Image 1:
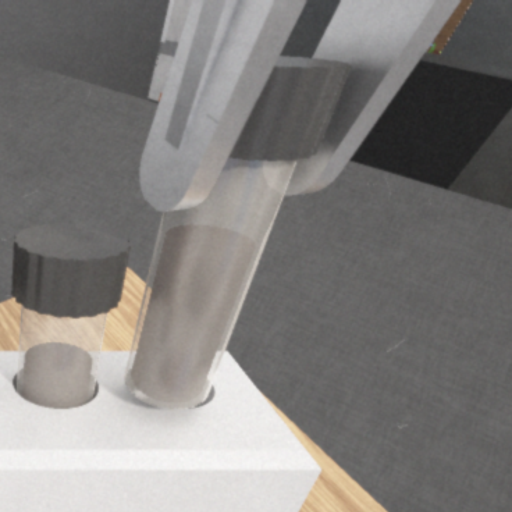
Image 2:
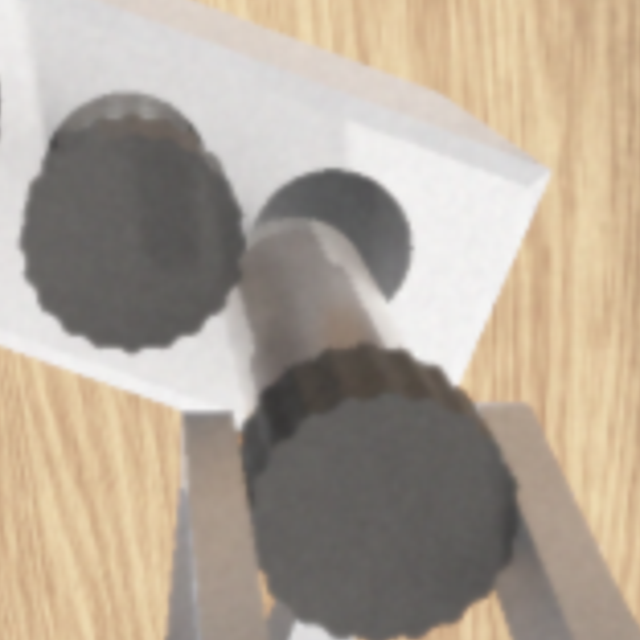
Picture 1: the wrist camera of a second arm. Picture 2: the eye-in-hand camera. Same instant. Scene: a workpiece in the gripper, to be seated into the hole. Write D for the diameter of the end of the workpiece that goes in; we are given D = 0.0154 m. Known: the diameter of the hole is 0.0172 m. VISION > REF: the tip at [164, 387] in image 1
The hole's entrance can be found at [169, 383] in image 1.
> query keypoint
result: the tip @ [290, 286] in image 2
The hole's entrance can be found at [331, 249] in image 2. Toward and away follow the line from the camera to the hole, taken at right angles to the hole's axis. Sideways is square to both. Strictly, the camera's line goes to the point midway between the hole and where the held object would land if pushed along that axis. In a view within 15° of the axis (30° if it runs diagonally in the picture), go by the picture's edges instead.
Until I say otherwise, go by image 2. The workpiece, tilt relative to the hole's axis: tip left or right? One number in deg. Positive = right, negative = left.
+1.1
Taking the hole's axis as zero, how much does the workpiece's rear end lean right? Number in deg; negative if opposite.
-1.1
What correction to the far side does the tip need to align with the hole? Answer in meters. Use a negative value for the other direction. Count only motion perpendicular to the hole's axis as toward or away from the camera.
-0.0009
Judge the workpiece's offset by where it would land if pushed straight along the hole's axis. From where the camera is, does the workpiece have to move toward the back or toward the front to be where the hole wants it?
front
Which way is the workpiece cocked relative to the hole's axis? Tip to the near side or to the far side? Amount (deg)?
2.2° to the near side
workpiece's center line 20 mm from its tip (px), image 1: [194, 288]
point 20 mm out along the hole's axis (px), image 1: [195, 288]
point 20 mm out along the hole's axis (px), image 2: [365, 306]
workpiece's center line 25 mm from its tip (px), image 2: [327, 379]
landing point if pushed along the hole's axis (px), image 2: [287, 280]
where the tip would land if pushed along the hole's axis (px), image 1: [161, 397]
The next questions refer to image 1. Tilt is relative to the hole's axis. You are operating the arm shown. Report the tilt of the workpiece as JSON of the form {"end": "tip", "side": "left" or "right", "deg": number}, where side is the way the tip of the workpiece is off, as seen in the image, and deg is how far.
{"end": "tip", "side": "left", "deg": 1.7}
